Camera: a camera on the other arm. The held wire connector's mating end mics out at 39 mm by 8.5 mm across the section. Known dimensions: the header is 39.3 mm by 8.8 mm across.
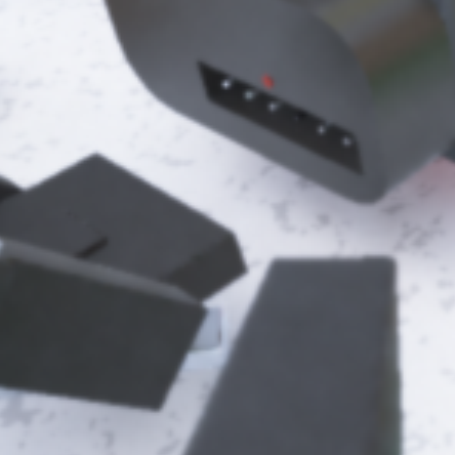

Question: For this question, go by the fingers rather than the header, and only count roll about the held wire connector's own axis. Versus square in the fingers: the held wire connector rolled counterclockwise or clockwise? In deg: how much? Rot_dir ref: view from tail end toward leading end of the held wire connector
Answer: 0°

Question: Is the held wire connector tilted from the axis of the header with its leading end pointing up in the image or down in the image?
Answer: down

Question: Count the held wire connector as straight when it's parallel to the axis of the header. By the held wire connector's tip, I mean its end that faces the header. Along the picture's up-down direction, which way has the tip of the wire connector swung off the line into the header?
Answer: Downward

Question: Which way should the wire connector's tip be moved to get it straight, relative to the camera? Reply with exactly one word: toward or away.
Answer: away

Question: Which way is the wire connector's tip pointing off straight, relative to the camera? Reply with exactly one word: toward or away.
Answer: toward

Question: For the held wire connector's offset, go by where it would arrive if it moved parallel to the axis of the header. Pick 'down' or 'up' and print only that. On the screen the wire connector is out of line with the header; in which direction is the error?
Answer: down

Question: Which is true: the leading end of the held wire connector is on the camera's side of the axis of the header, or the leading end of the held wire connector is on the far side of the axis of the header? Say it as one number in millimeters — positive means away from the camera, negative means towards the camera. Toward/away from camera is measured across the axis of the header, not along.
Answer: 2

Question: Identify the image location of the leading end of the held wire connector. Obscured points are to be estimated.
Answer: (170, 209)

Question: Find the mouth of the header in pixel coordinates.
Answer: (277, 116)

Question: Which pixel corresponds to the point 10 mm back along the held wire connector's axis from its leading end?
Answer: (116, 241)

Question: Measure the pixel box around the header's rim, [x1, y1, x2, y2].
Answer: [195, 58, 364, 177]

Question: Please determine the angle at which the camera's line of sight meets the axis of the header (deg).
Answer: 62°

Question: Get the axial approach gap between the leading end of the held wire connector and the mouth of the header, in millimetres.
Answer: 25 mm

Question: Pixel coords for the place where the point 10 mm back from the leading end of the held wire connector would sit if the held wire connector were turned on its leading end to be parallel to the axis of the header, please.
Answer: (118, 243)

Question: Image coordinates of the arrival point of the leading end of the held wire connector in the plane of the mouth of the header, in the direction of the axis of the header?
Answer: (284, 134)
